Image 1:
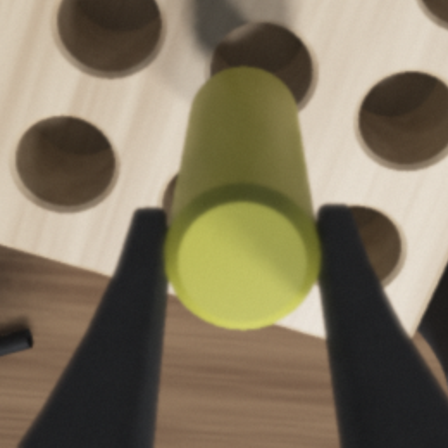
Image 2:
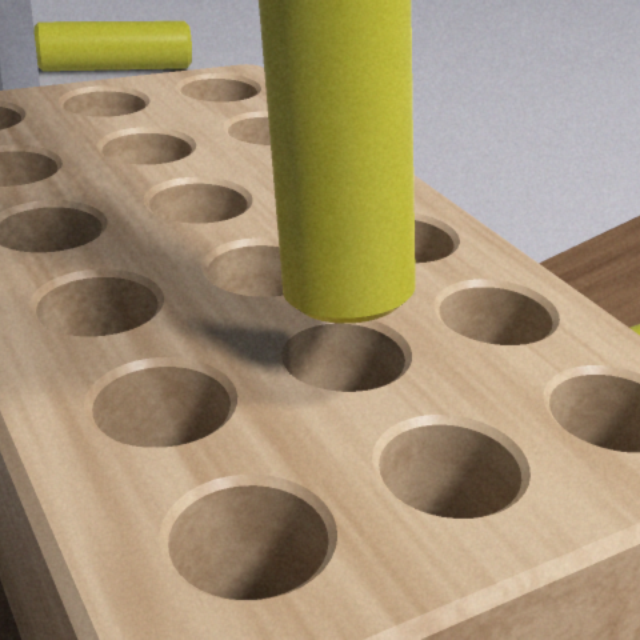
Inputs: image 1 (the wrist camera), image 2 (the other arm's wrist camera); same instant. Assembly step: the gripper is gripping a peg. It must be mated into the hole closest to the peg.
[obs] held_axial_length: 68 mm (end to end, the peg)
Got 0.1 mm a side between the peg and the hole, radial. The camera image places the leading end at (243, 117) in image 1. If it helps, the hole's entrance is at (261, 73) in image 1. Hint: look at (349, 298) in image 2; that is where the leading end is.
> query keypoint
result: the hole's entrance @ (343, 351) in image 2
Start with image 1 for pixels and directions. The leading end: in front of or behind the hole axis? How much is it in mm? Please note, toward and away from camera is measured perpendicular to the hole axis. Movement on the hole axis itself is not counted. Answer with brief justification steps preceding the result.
Image 1: leading end at (243, 117), hole at (261, 73)
Image 2: leading end at (349, 298), hole at (343, 351)
Let g be the gap along the axis, d the offset away from image 1's camera, and s the offset to the right in image 1
s ≈ -4.1 mm
In image 1 it looks 8.3 mm out along the axis: 0.37 g + 0.93 d + 0.02 s = 8.3
In image 2 it looks 8.6 mm out along the axis: 0.83 g - 0.33 d + 0.45 s = 8.6
Solving: g = 14.0 mm, d = 3.5 mm
=> Behind, 3.5 mm

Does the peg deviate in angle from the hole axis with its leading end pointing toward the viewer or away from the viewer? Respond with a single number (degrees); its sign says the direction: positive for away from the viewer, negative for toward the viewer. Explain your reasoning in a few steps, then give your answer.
If it were straight, the peg would be seen about 24° from end-on
It's seen about 17° from end-on
Its rear end leans 24 - 17 = 7° toward the viewer, so its leading end points away from the viewer
=> 7

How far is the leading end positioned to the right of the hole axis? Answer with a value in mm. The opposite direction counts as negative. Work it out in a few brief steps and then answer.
Leading end at (243, 117), hole at (261, 73)
Gap along the axis ≈ 14.0 mm
Pushed straight in, it lands at (242, 90)
Its miss has a component of 19.6 px to the left
Scale that way ≈ 4.8 px/mm
Offset = 19.6 / 4.8 = 4.1 mm
=> -4.1
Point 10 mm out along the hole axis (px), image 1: (263, 91)
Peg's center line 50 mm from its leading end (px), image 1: (242, 212)
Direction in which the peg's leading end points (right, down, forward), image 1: [0.01, -0.22, 0.98]
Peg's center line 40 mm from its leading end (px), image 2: (337, 49)
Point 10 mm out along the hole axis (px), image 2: (347, 301)
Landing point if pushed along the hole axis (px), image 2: (344, 368)

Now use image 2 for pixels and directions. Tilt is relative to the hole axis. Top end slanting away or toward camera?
away

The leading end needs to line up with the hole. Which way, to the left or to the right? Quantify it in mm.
Left, 0.4 mm
